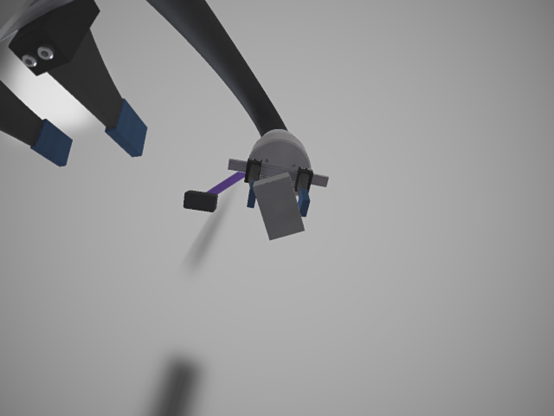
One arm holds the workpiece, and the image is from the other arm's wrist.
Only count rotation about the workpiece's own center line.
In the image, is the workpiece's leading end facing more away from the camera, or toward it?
Toward
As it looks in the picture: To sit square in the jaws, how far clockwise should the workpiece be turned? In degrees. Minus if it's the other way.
26.5
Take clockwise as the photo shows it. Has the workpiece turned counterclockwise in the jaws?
Yes
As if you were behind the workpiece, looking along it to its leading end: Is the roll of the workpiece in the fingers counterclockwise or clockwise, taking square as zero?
Clockwise
